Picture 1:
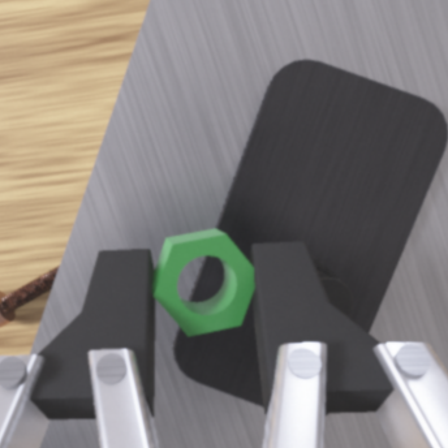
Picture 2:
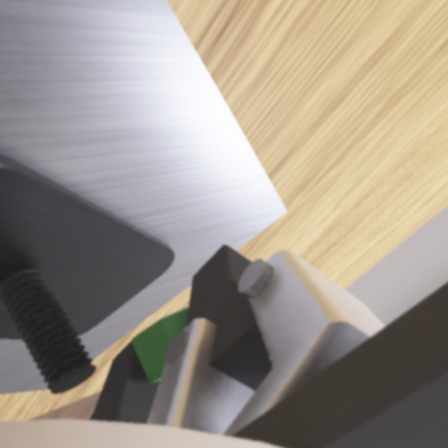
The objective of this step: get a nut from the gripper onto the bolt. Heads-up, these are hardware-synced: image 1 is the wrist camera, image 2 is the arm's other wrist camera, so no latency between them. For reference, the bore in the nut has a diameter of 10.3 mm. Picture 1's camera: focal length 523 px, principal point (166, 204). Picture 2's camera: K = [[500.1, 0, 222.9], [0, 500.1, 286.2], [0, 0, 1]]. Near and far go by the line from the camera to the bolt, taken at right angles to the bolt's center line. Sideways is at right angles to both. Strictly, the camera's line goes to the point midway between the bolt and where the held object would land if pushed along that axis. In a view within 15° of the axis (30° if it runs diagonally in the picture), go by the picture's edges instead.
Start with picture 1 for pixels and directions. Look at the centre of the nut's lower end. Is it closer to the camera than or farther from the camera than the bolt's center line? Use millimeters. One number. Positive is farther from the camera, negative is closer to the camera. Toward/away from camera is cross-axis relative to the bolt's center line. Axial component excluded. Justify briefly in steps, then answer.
Picture 1: leading end at (197, 275), bolt at (327, 302)
Picture 2: leading end at (178, 318), bolt at (74, 381)
Let g be the gap along the axis, d the offset away from picture 1's camera, and s the offset to the right in picture 1
s ≈ -19.4 mm
In picture 1 it looks -18.2 mm out along the axis: 0.36 g + 0.9 d + 0.24 s = -18.2
In picture 2 it looks -0.8 mm out along the axis: 0.96 g - 0.07 d + 0.26 s = -0.8
Solving: g = 3.2 mm, d = -16.3 mm
=> -16.3
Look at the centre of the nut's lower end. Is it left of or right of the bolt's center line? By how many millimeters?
left, 19.4 mm
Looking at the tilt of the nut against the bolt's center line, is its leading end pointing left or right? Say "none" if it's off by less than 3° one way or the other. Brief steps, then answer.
Leading end at (197, 275)
10 mm back along its center line: (209, 287)
If it were straight, that would be at (197, 289)
The difference has a component of 10.4 px right
At about 5.98 px/mm, that's 10.4 / 5.98 = 1.7 mm
Its tail end leans asin(1.7 / 10) = 10° that way, so its leading end points left
=> left
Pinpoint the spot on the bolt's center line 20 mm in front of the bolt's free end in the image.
(360, 339)
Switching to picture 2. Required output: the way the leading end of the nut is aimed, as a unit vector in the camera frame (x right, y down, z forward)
[-0.43, -0.89, 0.16]
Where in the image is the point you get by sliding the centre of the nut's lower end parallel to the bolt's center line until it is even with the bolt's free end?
(168, 303)
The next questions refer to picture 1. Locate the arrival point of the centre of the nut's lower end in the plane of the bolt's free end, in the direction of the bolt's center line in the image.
(197, 271)
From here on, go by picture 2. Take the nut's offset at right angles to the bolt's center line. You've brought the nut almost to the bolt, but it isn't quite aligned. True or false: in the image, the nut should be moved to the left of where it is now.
True
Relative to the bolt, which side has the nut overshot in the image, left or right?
Right
